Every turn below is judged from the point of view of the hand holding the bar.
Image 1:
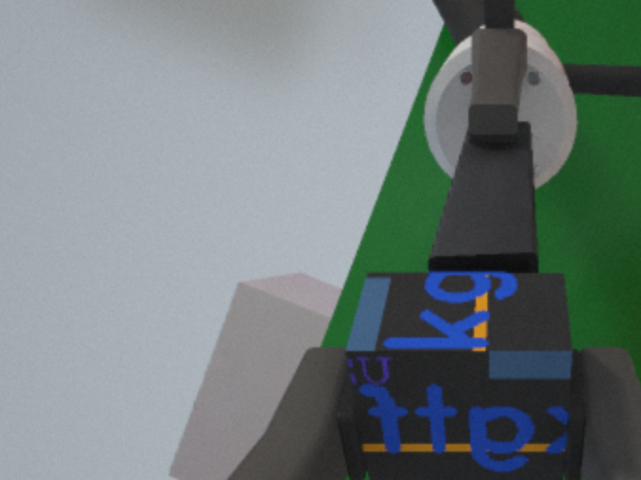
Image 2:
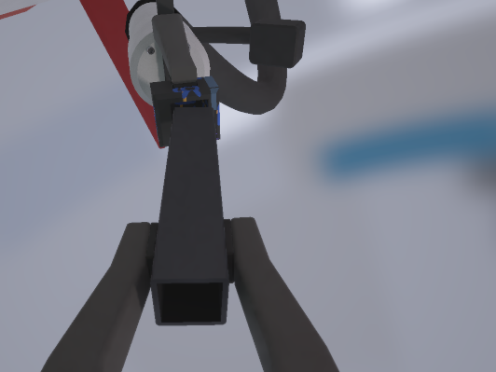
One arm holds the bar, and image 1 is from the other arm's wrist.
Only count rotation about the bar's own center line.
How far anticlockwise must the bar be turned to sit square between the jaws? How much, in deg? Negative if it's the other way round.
3
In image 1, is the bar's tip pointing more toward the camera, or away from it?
Toward
